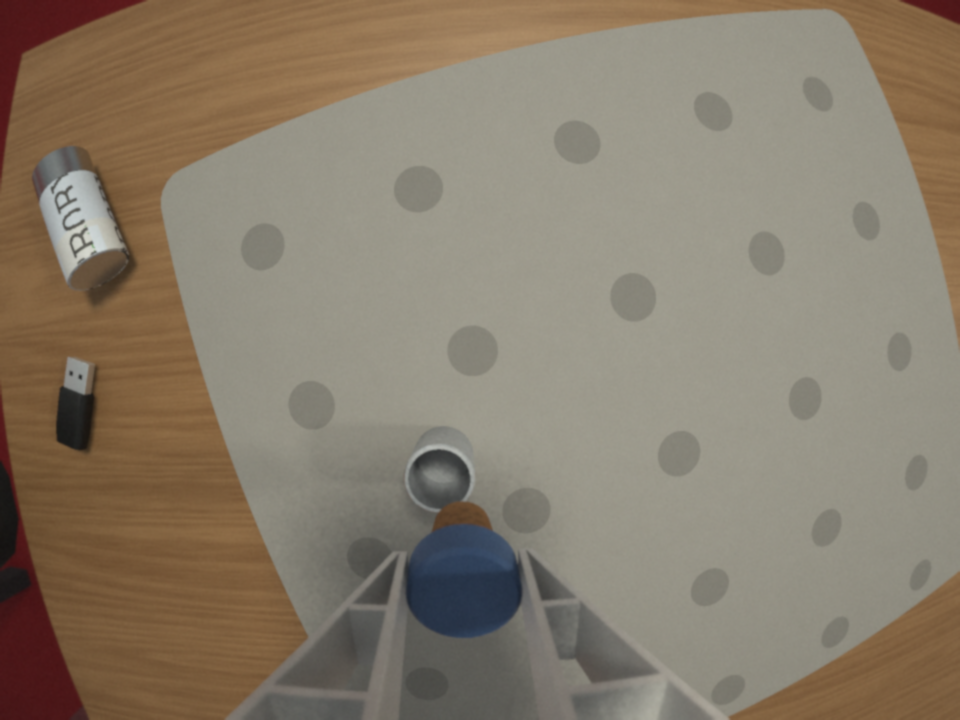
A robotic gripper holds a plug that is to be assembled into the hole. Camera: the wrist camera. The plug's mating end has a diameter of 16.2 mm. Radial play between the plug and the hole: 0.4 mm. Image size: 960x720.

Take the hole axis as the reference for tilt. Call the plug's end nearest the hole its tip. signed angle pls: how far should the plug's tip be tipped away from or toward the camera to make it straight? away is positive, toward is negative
+10°
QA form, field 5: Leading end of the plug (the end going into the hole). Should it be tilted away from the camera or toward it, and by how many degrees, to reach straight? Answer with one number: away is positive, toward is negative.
10°
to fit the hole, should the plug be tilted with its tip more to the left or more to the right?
right
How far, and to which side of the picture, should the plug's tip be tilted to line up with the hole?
2° to the right
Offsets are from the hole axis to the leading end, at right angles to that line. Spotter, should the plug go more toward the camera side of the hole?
Yes
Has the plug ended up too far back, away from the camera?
Yes
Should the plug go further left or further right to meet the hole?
left
